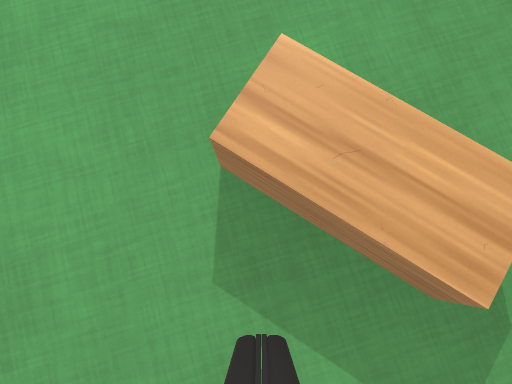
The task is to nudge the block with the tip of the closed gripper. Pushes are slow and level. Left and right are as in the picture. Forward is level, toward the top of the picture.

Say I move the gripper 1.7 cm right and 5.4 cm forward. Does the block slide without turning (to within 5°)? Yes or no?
No
